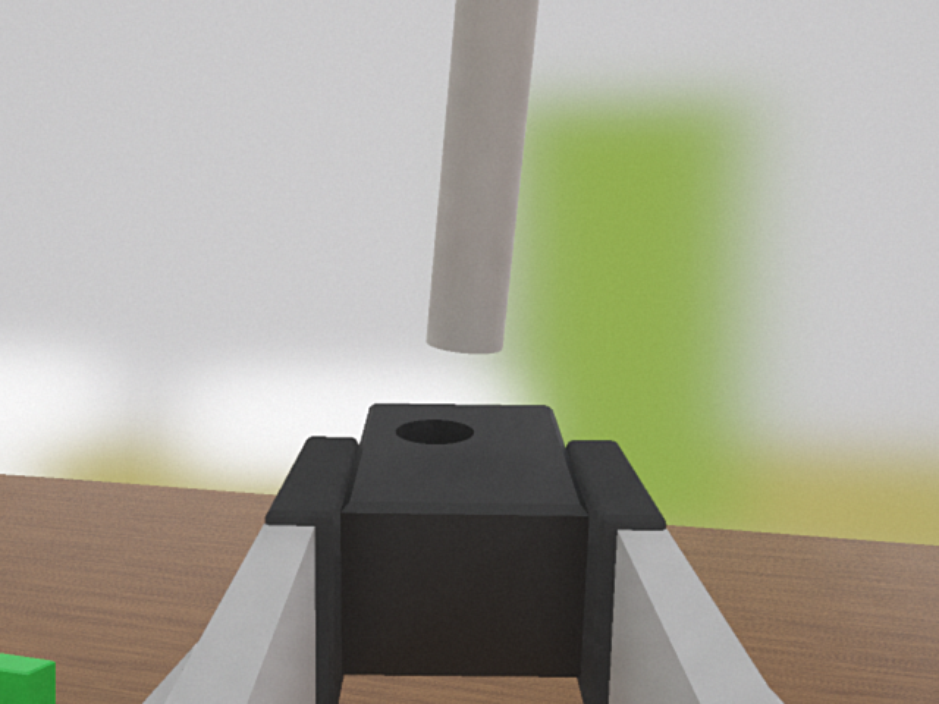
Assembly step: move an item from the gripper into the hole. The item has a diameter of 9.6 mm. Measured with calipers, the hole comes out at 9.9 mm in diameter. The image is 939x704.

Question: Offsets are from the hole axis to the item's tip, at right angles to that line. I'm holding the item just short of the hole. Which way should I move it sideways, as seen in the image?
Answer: Left.

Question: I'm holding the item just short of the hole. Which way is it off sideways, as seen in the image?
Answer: Right.

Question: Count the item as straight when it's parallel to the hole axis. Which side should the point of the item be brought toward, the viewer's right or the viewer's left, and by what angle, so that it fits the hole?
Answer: The viewer's right, 4°

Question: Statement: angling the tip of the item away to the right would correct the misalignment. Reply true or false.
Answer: true

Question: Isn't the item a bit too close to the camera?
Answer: No

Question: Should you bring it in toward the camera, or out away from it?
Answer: In toward the camera

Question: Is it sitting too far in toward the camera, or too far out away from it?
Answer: Too far out away from it
